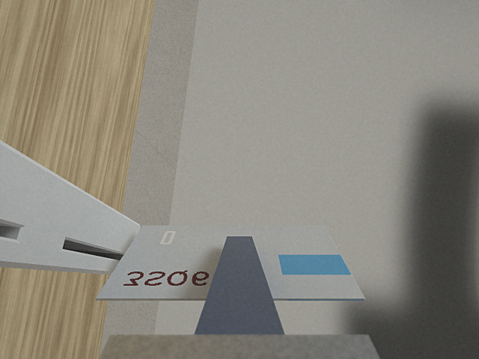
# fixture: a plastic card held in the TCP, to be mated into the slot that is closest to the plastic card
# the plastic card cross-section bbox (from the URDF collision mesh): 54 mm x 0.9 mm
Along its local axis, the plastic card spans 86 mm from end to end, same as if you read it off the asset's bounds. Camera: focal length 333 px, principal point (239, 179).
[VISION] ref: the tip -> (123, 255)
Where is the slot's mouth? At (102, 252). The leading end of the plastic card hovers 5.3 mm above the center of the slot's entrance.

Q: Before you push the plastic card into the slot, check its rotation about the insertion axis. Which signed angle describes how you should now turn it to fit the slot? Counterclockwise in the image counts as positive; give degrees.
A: -34.7°
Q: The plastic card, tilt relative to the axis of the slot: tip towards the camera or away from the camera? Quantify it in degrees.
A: 0.0°
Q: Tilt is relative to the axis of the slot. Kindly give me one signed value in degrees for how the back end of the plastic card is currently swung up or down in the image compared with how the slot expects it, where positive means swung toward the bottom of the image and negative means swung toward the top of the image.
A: -5.7°
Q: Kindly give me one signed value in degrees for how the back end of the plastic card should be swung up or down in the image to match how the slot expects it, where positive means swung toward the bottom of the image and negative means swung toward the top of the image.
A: +5.7°
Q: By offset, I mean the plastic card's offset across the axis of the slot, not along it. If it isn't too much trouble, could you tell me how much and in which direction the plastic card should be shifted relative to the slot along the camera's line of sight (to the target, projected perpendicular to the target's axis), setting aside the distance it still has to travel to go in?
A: 8 mm toward the camera
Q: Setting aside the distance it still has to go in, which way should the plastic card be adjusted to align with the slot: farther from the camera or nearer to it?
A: Nearer
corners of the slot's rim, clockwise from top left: (66, 239), (126, 255), (125, 261), (63, 249)
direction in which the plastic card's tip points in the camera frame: [-1.00, 0.00, 0.00]
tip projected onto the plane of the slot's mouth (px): (110, 254)
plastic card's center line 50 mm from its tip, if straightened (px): (249, 268)
